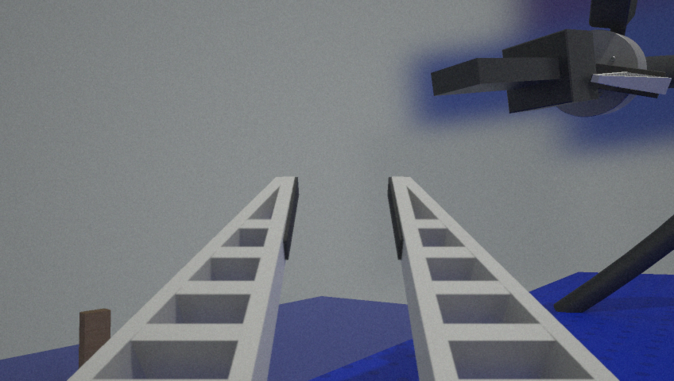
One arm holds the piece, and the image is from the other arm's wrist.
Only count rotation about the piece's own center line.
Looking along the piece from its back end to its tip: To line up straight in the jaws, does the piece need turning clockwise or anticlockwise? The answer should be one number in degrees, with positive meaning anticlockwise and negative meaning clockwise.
+22.3
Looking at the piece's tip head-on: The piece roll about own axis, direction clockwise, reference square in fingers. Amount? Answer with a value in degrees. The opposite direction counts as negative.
-22.3
